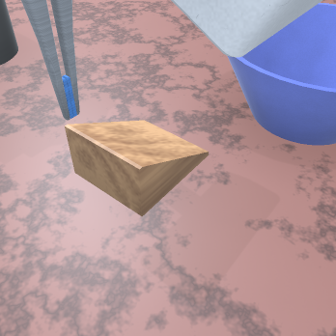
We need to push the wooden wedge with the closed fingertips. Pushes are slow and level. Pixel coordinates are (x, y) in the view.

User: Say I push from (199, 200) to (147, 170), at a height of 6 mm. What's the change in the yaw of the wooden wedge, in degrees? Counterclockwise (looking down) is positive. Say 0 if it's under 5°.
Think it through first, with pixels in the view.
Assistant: In the view, it goes mostly left.
The center of mass is at (132, 156). Projected to the push's height, it's at (133, 164).
The push's line passes through the center of mass.
Pushing left, through the center of mass, slides it with almost no turn.
Answer: 0
